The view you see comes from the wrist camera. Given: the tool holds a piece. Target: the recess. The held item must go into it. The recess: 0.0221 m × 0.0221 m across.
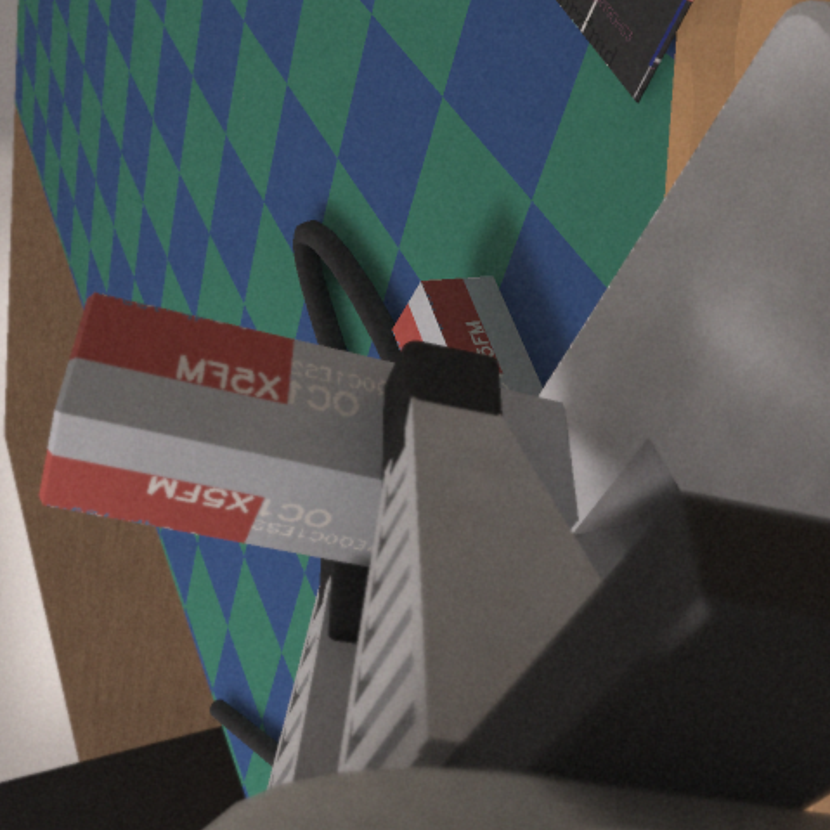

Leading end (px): [544, 499]
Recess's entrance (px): [650, 567]
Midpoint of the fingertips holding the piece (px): [403, 443]
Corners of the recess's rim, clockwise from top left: [648, 436], [748, 606], [652, 694], [571, 535]
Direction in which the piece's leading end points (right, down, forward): [0.94, 0.23, 0.23]
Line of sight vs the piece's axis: 68°
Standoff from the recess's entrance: 9 mm
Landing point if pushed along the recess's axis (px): [606, 488]
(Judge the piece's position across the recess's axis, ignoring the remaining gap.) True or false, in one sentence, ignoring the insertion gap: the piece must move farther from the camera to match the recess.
False, it must not move farther from the camera.
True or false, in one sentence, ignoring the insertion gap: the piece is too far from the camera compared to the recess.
True, it is too far from the camera.
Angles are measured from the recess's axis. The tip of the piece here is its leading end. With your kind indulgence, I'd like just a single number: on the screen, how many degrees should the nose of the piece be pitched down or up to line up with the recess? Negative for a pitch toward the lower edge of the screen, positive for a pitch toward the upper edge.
+21°
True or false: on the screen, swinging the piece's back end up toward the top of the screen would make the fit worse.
True
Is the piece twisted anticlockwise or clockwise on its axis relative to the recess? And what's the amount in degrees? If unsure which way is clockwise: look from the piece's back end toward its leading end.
0°
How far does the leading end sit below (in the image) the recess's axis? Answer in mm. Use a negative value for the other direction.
-10
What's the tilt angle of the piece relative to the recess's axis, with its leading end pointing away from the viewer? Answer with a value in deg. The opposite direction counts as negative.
-8
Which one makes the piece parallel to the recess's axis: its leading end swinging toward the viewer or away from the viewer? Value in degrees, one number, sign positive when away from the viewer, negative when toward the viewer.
8
